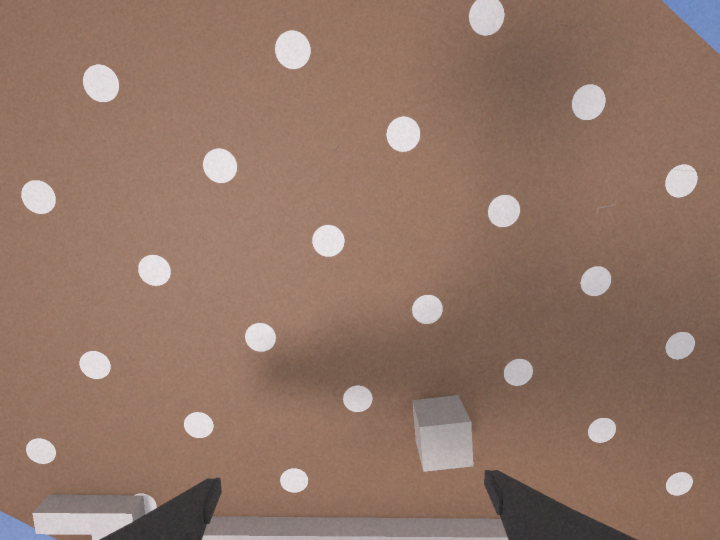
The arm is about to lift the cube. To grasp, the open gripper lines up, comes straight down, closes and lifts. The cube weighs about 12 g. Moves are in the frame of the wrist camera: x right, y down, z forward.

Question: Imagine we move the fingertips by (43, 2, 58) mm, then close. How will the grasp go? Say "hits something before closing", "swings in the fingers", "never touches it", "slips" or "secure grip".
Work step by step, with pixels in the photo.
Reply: Open fingertips: (347, 428) and (536, 423)
Their height above the table: 13 mm
Way in: clear.
The fingers overlap it by 11 mm from their tips.
Width at the pads: 24 mm
Once gripped, the pads press on it about 5° from head-on.
Weight: about 12 g
Center of mass: (441, 431), 4 mm horizontally from the middle of where it's gripped
The pads can hold that.
Answer: secure grip

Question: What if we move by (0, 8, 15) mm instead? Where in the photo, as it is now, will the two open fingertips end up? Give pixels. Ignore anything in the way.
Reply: (233, 484) and (473, 477)

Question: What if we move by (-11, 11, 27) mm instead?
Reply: (215, 478) and (439, 471)
